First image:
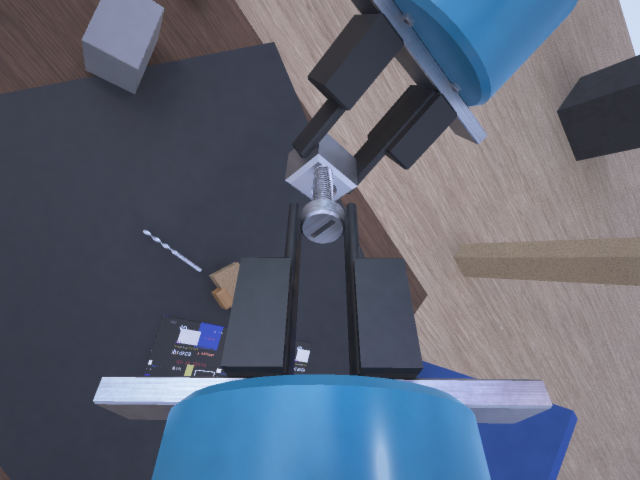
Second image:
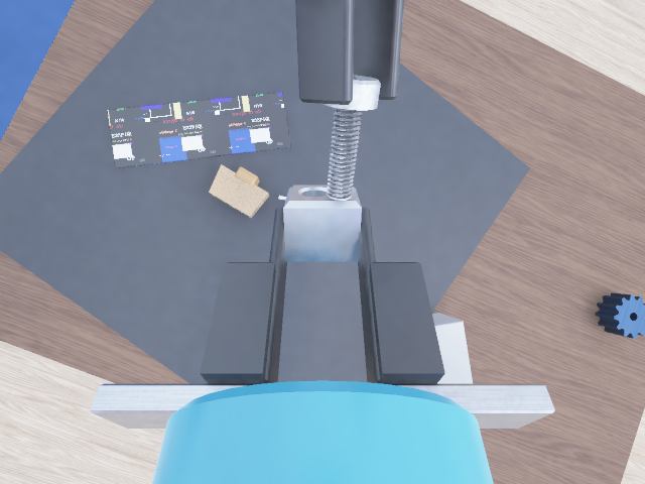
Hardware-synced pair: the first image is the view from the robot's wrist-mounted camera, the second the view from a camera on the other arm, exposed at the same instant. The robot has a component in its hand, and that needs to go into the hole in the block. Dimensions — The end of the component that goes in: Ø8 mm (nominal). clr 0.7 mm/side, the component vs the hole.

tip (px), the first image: (323, 173)
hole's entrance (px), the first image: (323, 190)
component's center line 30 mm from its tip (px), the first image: (322, 222)
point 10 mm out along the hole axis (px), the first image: (323, 207)
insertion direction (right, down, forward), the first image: [0.03, -0.79, 0.62]
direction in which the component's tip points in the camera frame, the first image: [0.02, -0.70, 0.71]
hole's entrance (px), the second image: (315, 191)
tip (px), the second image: (338, 195)
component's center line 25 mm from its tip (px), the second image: (348, 110)
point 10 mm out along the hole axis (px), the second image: (314, 161)
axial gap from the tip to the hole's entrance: 0.9 mm
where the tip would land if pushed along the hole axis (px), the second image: (338, 198)
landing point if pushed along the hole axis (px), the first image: (323, 171)

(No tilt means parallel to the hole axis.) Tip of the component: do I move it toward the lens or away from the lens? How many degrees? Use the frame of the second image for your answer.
Toward the lens, 5.7°

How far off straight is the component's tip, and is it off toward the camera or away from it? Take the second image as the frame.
5.7°, away from the camera

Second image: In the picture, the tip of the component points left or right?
left

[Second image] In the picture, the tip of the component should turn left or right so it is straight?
right

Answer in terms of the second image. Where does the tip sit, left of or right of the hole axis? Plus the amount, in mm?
right, 7.6 mm

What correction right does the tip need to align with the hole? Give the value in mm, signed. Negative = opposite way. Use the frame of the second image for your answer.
-7.6

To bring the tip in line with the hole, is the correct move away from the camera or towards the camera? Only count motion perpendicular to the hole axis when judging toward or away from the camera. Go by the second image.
away

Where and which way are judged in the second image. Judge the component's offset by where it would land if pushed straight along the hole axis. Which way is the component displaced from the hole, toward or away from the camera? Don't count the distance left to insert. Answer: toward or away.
toward
